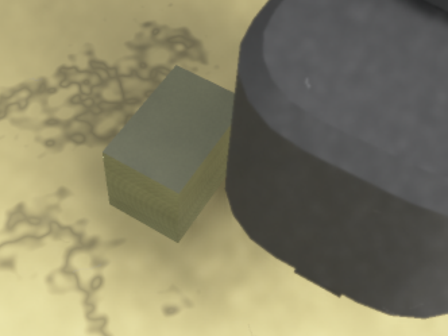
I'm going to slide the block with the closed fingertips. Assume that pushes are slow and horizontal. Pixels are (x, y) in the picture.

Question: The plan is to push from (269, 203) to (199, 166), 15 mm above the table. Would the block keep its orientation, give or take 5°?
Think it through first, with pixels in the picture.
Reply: In the picture, it goes mostly left.
The center of mass is at (177, 153).
The push's line passes through the center of mass.
Pushing left, through the center of mass, slides it with almost no turn.
Answer: Yes
